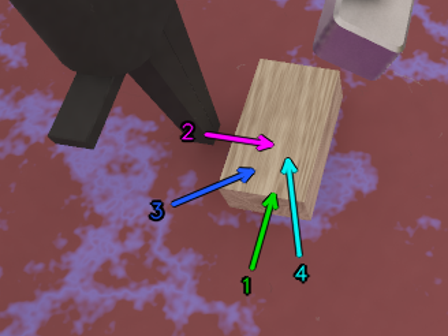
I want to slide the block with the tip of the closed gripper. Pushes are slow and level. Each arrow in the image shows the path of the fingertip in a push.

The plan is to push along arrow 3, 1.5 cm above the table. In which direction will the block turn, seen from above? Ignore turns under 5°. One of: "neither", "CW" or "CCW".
CCW
